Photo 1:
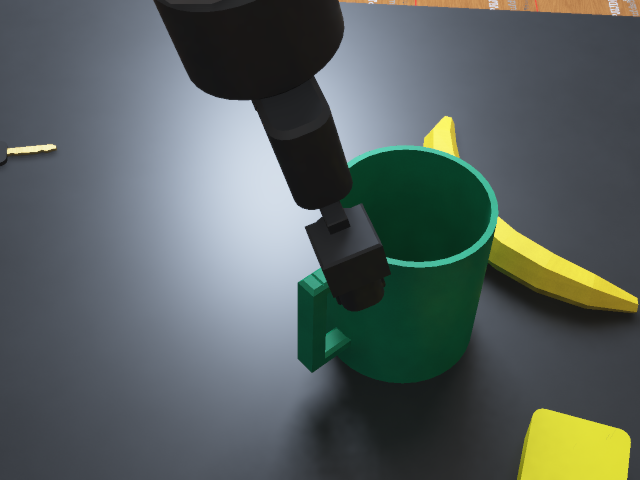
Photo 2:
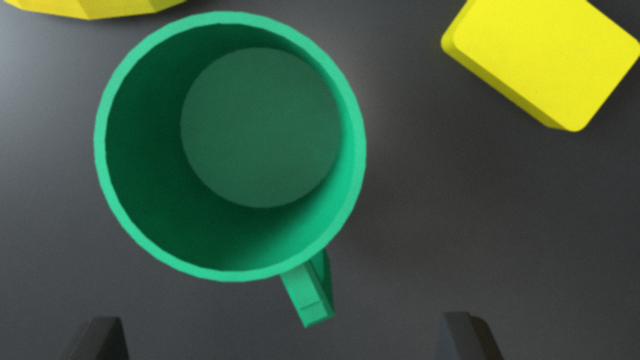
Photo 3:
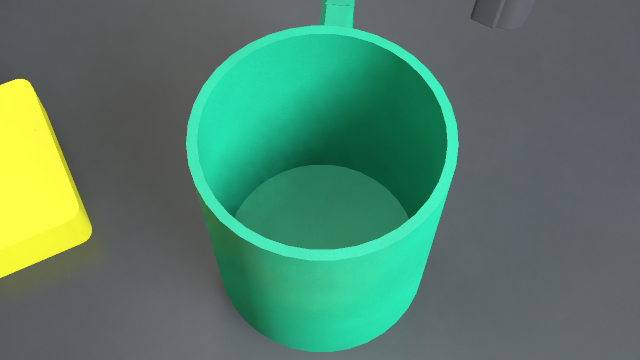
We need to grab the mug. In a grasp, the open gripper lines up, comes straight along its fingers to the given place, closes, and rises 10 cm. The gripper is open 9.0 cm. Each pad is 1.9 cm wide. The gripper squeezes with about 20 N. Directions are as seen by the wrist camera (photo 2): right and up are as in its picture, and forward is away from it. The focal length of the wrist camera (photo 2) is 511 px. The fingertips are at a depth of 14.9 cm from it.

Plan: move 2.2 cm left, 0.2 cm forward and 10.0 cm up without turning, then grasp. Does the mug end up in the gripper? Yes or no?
No
